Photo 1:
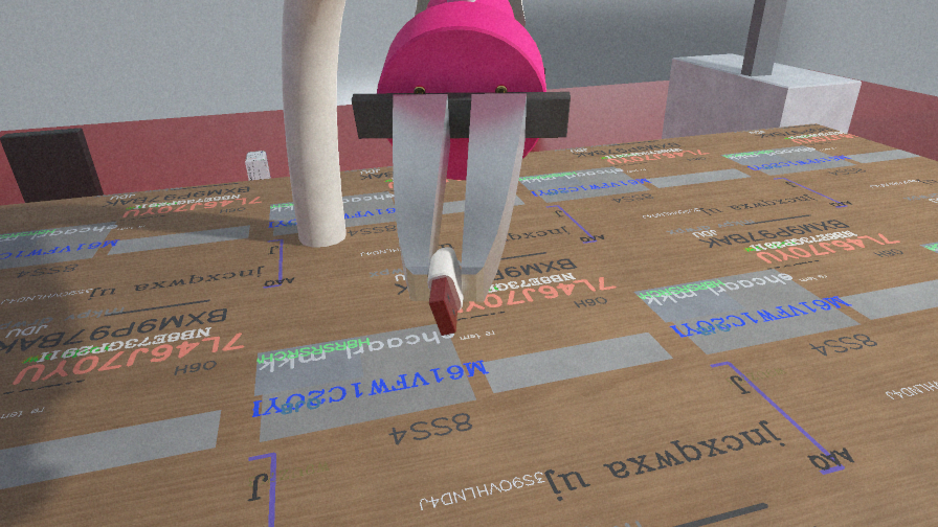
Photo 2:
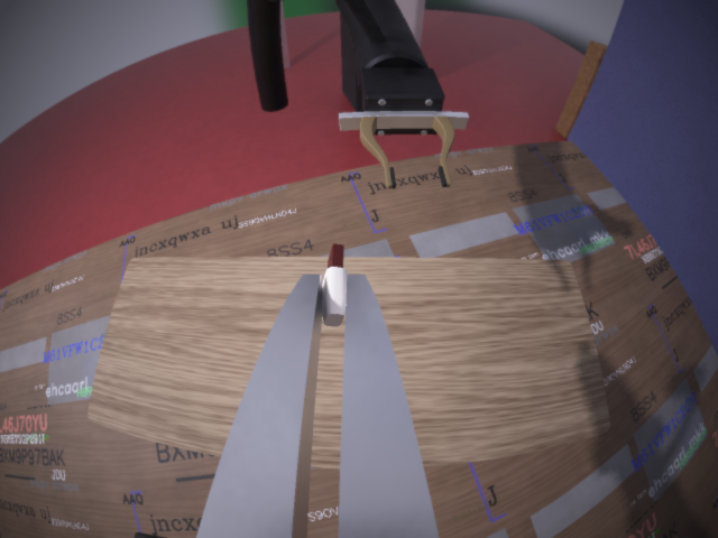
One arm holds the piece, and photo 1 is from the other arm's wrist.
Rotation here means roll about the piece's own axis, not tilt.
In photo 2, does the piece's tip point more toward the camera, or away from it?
away
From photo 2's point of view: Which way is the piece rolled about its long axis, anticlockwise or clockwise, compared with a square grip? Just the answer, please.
clockwise
